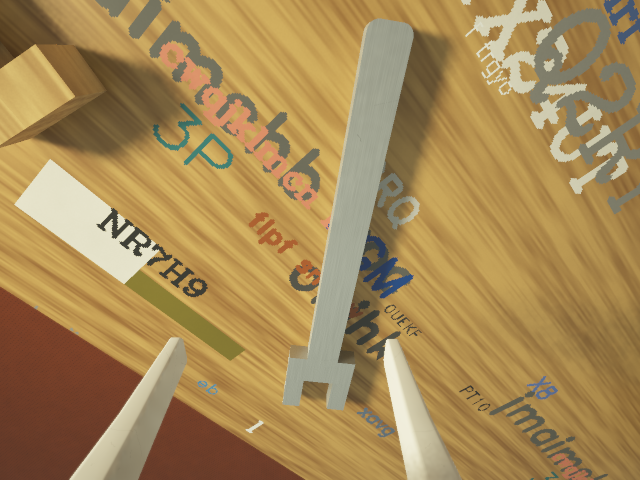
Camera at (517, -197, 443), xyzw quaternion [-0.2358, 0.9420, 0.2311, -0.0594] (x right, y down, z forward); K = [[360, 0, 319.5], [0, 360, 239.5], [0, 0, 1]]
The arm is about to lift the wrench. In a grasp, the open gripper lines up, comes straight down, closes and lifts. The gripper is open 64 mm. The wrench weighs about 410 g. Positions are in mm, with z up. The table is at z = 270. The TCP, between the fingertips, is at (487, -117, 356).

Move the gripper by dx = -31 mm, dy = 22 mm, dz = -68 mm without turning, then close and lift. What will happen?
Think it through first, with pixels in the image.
Open fingertips: (271, 303) and (391, 304)
Their height above the table: 19 mm
Way in: clear.
Between the pads: nothing. They close 8 mm short of it.
Answer: The fingers miss it, and close on air.

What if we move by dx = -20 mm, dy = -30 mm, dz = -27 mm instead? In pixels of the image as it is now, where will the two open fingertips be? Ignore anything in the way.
(288, 259) and (463, 260)

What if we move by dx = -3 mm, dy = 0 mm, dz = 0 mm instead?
(194, 352) and (392, 353)

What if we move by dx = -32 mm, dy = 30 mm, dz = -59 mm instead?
(264, 325) and (387, 326)

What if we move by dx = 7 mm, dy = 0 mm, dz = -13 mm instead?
(179, 314) and (362, 315)

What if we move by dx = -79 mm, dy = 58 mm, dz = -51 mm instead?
(317, 400) and (431, 400)

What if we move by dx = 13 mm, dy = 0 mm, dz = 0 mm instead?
(143, 333) and (348, 335)

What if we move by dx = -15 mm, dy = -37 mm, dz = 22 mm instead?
(267, 336) and (539, 338)
